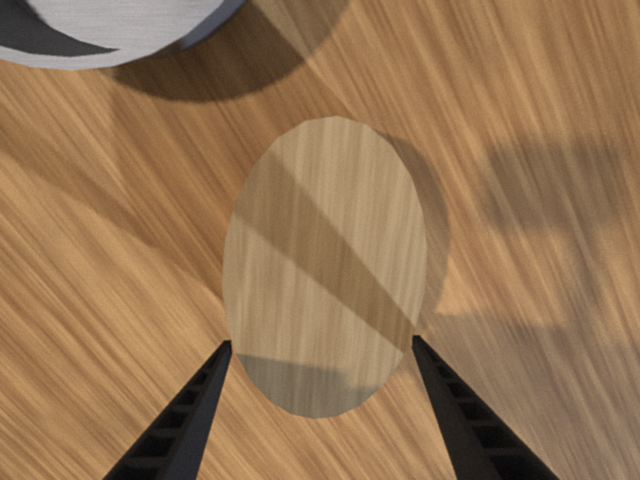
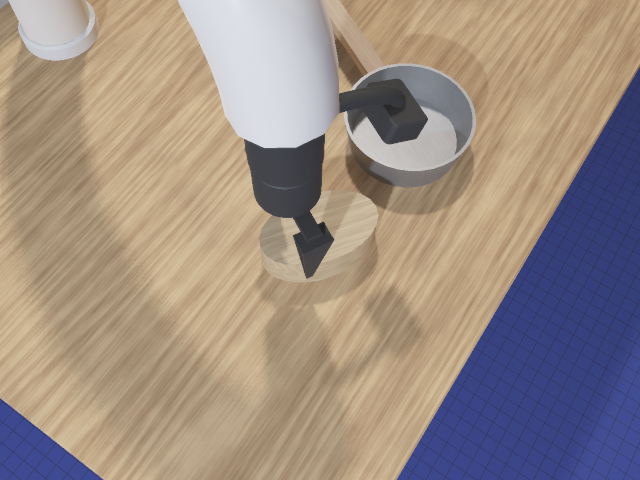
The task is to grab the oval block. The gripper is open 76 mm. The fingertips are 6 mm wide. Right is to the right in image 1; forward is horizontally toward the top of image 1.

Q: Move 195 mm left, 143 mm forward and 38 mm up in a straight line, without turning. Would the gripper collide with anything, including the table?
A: Yes
